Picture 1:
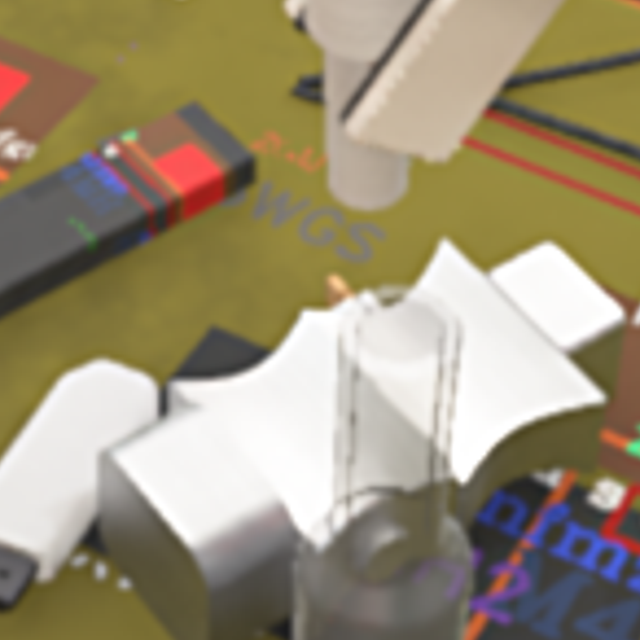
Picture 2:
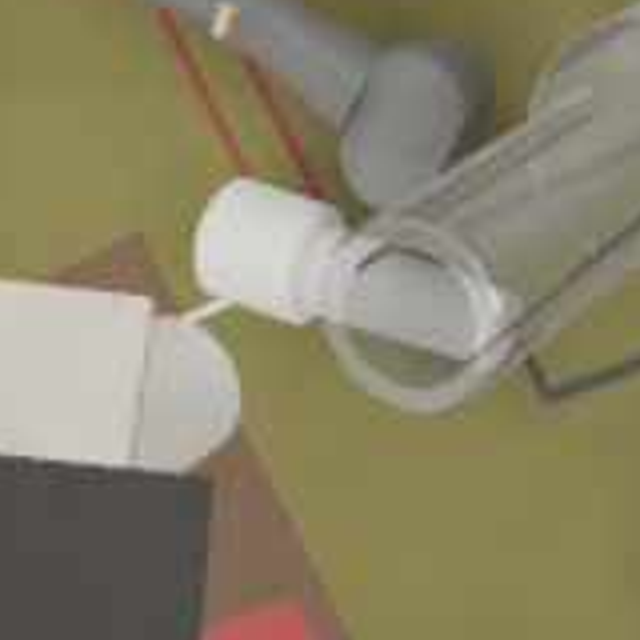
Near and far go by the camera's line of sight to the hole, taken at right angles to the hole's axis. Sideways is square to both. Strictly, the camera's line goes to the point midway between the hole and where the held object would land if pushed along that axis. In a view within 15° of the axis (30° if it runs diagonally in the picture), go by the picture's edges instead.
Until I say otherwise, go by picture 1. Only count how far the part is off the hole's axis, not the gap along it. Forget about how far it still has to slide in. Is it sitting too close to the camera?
No
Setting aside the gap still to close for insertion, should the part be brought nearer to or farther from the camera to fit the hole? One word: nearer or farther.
nearer
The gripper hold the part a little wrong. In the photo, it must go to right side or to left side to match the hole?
Right side
